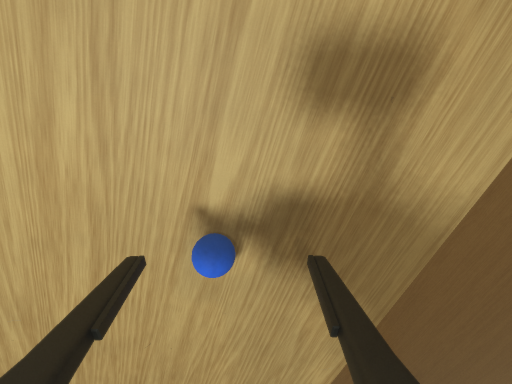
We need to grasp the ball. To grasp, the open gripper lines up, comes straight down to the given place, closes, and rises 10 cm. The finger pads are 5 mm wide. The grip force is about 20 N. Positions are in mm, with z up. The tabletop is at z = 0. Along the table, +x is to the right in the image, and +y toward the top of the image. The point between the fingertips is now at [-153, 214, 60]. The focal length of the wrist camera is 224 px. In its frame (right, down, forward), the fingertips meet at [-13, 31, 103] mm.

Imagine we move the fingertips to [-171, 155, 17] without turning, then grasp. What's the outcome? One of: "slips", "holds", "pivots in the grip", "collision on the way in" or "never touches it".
never touches it
